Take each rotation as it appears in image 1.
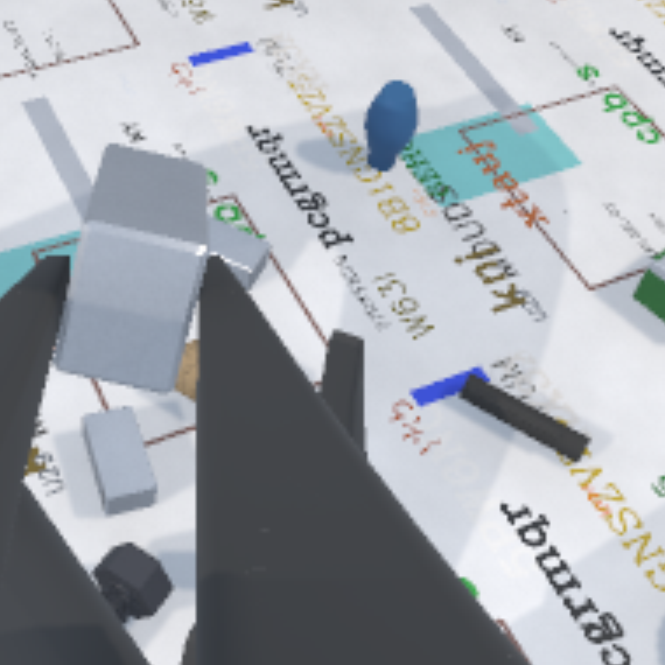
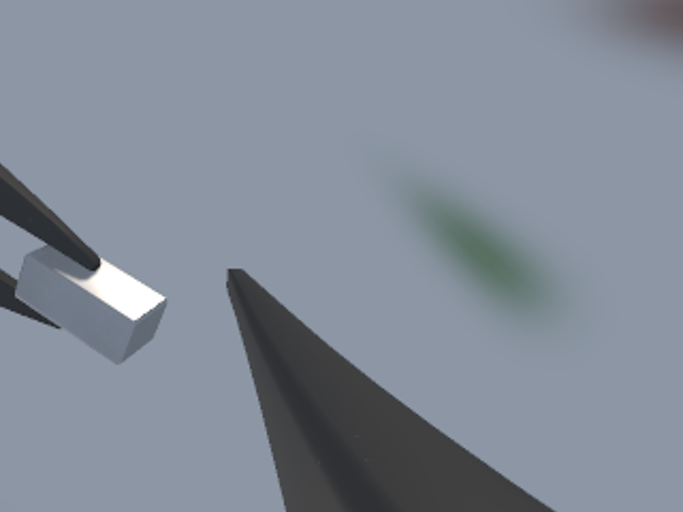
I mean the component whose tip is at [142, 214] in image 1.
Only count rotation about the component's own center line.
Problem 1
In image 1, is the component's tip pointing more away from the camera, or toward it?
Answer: Away
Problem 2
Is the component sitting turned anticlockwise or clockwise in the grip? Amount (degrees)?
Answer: 13° clockwise
